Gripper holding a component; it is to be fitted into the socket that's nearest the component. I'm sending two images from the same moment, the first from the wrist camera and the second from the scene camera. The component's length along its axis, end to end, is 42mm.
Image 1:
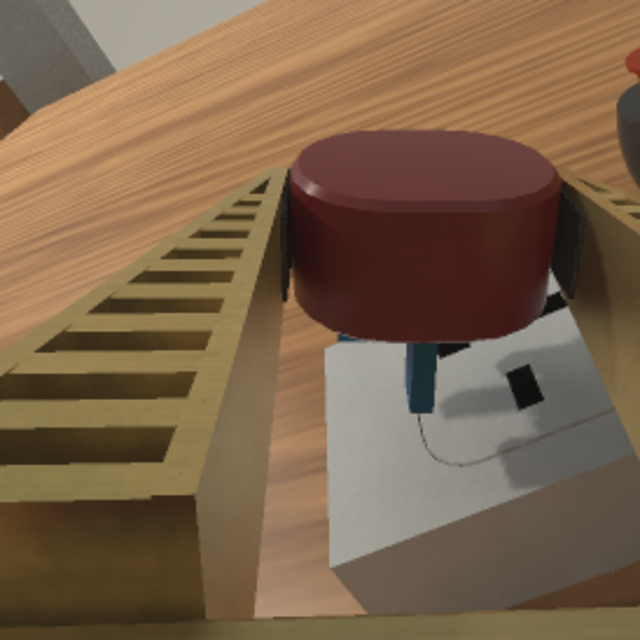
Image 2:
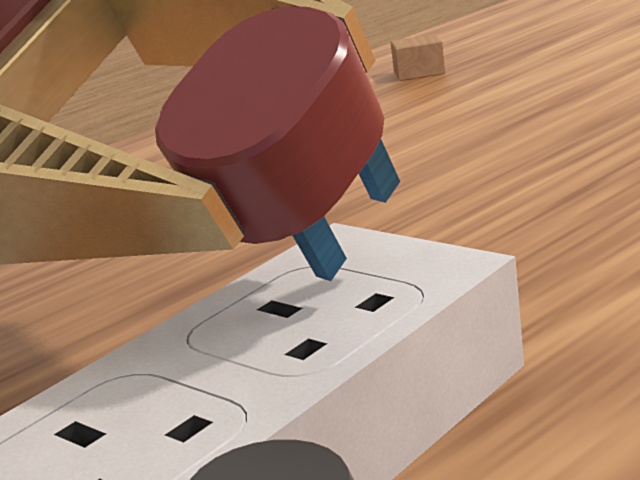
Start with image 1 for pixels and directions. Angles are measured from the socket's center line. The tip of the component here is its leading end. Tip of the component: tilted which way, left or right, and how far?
27° to the left

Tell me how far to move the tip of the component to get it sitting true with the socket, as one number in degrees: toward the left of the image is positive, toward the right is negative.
-27°

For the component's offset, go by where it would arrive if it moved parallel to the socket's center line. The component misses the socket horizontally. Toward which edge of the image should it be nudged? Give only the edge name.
right

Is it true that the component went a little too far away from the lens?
No

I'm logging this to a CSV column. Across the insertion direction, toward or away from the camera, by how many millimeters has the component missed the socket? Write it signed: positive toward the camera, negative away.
3.9
